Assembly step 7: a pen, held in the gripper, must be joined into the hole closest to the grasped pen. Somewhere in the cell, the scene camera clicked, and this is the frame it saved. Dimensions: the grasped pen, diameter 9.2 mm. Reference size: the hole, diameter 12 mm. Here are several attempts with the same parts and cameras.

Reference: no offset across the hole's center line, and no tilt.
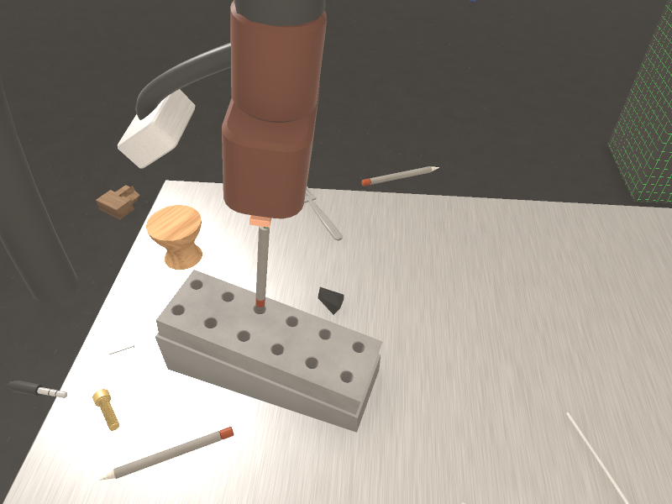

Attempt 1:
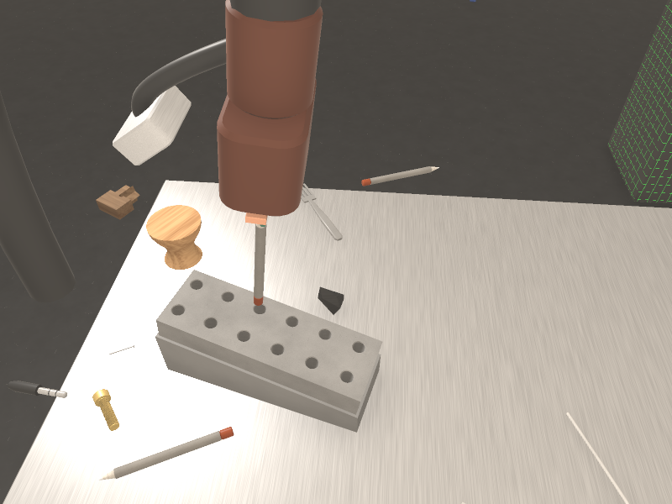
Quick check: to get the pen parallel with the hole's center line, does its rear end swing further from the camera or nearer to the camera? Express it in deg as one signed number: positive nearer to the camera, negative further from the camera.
0
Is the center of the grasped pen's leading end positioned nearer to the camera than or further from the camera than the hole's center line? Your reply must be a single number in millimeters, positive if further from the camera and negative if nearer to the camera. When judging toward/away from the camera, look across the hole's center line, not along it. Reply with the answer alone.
0.1
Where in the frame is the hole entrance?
(260, 308)
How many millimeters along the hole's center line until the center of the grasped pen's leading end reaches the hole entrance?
10.4 mm

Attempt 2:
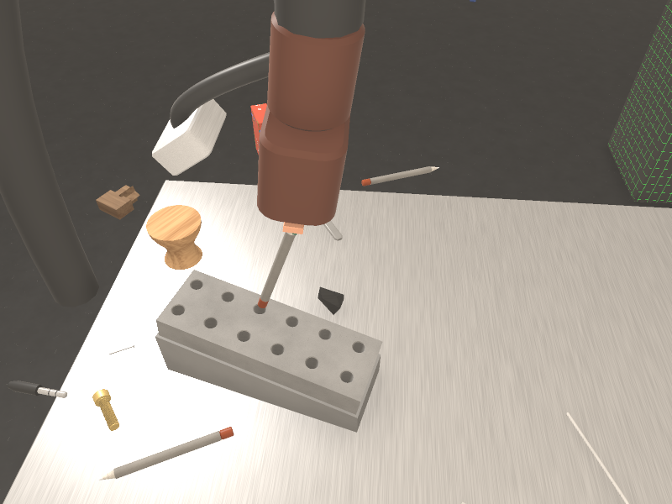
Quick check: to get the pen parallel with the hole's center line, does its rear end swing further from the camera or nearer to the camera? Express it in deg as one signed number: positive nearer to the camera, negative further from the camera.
-1
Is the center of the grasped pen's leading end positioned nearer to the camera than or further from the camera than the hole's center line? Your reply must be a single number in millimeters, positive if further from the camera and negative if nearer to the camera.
-0.2
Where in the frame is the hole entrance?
(260, 308)
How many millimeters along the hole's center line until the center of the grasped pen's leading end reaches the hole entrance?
6.6 mm
